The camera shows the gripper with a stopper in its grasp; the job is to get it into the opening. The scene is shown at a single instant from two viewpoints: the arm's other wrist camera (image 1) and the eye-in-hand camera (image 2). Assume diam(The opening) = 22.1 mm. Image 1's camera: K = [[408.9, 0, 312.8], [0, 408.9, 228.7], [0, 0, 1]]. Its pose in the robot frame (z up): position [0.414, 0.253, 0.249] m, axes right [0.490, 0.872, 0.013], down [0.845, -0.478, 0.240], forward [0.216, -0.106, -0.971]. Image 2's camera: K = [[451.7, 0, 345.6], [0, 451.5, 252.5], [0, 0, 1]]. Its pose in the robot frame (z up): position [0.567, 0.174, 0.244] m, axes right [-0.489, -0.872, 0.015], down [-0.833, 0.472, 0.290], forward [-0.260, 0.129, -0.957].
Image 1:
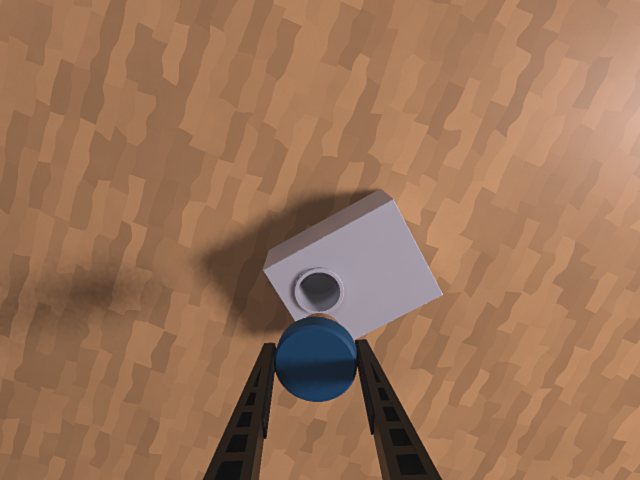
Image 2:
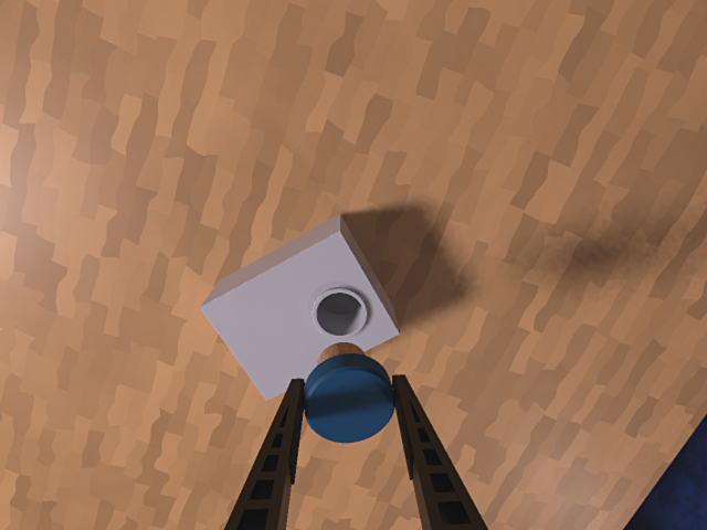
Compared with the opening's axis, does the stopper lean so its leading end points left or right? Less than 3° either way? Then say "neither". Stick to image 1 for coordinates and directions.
right

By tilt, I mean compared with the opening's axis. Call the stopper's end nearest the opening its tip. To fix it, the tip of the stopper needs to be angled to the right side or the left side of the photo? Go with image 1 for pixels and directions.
It needs to be angled to the left side.

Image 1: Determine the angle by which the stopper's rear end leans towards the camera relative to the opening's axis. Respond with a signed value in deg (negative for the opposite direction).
3

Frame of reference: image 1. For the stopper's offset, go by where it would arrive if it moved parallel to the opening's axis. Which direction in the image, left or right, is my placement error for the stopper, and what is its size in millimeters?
Left, 0.8 mm

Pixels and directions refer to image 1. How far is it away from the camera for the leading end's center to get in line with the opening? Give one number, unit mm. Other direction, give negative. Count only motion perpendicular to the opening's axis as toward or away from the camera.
0.0

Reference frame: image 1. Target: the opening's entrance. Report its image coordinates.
(319, 292)

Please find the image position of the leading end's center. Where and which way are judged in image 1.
(320, 334)

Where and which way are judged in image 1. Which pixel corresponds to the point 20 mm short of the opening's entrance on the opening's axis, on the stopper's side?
(320, 308)

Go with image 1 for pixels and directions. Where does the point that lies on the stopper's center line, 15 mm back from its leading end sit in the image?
(317, 351)

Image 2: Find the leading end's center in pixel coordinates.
(342, 364)

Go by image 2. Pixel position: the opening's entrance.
(339, 314)

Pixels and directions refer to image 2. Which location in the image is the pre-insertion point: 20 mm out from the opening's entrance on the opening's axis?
(339, 334)

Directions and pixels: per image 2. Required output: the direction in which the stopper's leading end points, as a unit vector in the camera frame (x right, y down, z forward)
[-0.12, -0.33, 0.94]

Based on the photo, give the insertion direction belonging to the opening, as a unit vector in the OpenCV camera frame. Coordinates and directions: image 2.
[-0.02, -0.29, 0.96]

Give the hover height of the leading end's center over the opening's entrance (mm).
44.5

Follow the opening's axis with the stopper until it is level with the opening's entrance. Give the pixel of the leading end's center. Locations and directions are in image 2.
(341, 314)

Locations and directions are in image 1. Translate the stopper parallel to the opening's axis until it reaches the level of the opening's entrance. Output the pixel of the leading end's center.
(317, 292)

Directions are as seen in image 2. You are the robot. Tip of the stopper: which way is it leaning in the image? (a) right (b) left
b

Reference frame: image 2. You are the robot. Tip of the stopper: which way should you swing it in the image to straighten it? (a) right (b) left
a
